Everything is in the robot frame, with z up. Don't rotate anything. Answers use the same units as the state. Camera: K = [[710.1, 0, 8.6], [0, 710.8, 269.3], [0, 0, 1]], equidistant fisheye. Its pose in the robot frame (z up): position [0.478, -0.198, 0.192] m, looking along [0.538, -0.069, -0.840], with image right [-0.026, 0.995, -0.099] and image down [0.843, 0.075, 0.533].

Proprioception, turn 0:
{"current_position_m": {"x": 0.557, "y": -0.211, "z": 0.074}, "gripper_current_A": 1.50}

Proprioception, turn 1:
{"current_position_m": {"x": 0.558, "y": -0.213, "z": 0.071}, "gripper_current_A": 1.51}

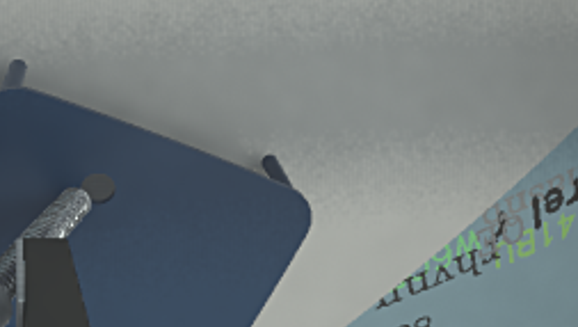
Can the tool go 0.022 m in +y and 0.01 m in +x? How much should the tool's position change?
{"x": 0.010, "y": 0.022, "z": 0.000}
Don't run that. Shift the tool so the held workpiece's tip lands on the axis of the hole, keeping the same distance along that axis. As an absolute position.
{"x": 0.555, "y": -0.208, "z": 0.071}
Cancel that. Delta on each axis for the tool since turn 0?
{"x": 0.001, "y": -0.002, "z": -0.003}
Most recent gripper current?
1.51 A
